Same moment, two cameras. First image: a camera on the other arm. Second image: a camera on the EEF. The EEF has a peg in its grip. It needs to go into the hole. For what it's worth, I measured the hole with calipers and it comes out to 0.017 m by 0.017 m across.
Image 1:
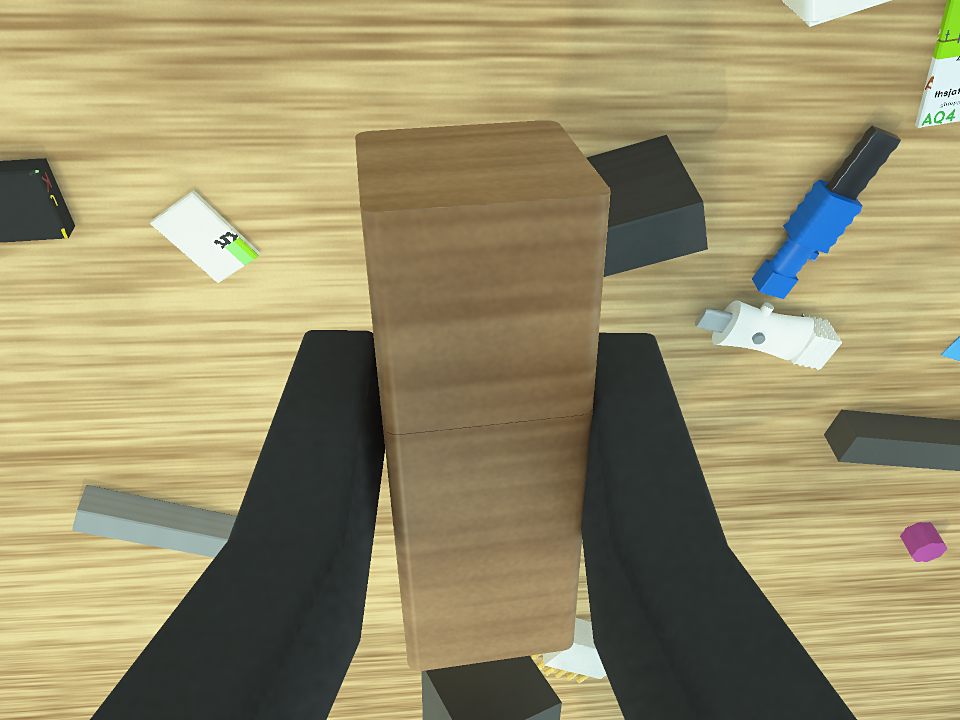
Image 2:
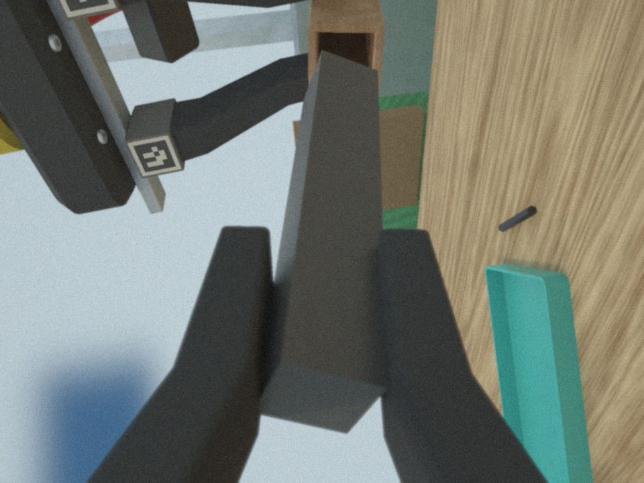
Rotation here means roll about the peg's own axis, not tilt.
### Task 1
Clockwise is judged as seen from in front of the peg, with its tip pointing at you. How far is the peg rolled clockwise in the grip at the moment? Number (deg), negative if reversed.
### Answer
-19

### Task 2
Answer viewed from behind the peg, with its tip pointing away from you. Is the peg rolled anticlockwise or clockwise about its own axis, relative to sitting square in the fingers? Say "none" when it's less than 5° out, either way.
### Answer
clockwise

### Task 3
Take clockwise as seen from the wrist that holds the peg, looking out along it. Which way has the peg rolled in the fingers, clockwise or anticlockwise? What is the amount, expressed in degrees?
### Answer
clockwise, 19°

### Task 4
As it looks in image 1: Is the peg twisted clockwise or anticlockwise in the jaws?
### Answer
anticlockwise
